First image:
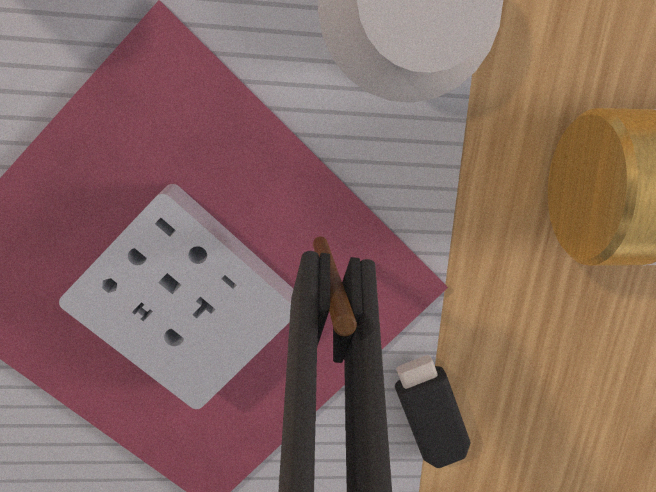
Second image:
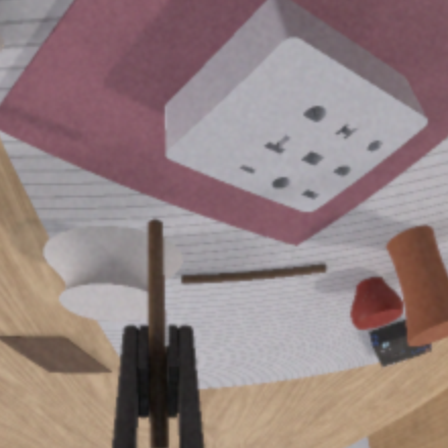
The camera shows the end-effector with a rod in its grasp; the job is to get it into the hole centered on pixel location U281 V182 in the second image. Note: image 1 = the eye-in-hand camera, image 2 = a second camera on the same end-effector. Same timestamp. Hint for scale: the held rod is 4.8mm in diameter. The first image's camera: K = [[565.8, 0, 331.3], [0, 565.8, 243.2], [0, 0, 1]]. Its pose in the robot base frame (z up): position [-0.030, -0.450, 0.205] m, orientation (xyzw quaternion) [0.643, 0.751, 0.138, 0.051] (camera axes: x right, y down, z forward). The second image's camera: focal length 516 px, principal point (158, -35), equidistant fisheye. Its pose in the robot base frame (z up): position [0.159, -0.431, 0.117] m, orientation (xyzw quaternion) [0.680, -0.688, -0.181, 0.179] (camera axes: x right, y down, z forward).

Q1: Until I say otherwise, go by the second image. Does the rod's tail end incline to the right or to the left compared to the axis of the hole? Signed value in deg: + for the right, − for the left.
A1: +1
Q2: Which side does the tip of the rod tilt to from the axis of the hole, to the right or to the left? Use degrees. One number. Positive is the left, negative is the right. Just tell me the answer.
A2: +1
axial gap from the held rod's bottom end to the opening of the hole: 0.0055 m
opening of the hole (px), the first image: (197, 255)
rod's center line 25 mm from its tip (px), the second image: (156, 293)
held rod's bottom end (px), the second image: (155, 222)
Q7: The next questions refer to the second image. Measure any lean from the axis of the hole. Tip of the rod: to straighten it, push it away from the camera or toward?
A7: Away
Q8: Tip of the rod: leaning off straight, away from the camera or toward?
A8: Toward
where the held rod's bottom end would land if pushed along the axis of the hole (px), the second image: (155, 207)
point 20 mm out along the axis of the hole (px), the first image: (189, 274)
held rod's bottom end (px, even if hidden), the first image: (320, 243)
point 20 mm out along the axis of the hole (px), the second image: (292, 237)
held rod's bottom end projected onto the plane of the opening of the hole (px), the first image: (318, 238)
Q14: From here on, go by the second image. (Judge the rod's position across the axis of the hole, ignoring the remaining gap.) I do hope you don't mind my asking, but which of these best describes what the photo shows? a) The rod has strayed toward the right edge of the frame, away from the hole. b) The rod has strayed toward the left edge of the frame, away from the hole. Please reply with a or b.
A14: b
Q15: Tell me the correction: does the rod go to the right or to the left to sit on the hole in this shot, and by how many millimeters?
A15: To the right, 39.9 millimeters
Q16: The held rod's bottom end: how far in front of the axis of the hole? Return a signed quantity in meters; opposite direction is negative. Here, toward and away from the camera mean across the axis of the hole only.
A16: -0.0063
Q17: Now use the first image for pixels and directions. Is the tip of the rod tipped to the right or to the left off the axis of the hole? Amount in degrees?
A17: 1° right
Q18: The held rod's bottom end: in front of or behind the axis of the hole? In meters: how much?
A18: 0.0089 m in front
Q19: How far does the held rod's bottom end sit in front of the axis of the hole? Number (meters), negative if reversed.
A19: +0.0089
